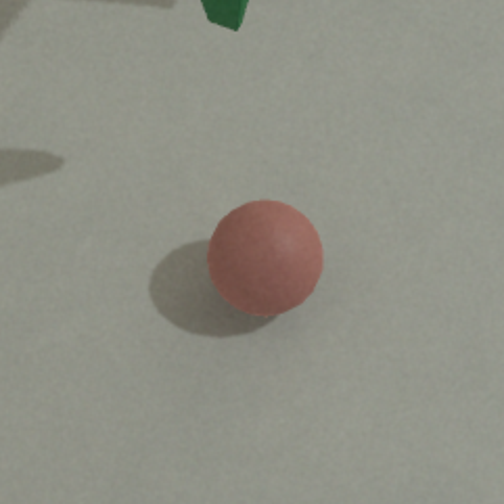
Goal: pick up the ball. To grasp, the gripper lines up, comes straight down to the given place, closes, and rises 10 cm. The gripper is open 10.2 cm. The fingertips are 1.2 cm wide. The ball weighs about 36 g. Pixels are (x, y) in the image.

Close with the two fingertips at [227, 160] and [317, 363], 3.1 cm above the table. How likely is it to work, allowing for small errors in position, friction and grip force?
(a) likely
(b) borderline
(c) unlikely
b
